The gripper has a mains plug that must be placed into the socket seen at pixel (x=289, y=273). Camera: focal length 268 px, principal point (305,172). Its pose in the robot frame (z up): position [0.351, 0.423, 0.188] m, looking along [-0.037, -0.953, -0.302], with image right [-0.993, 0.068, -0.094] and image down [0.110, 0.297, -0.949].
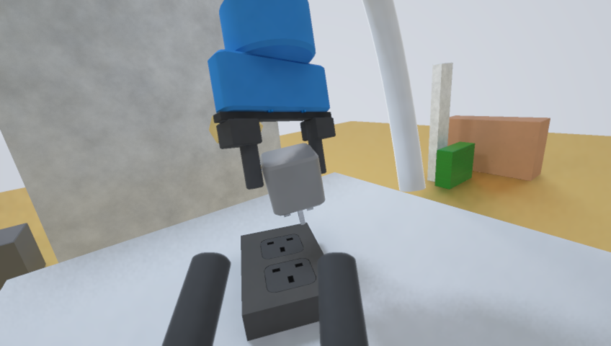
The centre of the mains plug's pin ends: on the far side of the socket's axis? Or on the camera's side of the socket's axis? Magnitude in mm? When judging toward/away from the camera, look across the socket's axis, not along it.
far side, 9.8 mm
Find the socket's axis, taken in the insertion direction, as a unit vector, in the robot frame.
[0.00, 0.00, -1.00]
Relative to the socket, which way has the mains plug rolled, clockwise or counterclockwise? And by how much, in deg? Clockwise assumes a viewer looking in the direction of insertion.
clockwise, 1°
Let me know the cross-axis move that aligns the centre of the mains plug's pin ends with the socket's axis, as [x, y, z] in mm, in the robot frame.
[16.0, 10.4, 0.0]
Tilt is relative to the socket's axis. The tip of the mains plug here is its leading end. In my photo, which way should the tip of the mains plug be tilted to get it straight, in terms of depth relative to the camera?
Toward the camera
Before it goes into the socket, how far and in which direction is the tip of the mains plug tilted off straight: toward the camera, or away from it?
7° away from the camera
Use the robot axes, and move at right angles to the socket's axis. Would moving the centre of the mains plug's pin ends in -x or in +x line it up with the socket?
+x
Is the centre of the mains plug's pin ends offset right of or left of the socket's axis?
right
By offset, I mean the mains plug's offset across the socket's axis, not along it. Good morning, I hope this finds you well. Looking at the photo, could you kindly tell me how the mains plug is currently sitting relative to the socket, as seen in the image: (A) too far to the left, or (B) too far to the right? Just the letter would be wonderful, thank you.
B
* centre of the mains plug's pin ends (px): (300,217)
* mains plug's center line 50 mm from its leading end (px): (290,168)
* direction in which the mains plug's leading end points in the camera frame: [0.17, 0.89, 0.42]
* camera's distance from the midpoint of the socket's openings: 26.4 cm
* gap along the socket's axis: 50.1 mm
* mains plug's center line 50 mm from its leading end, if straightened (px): (294,164)
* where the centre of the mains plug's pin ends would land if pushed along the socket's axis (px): (305,264)
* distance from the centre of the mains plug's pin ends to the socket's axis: 19.1 mm
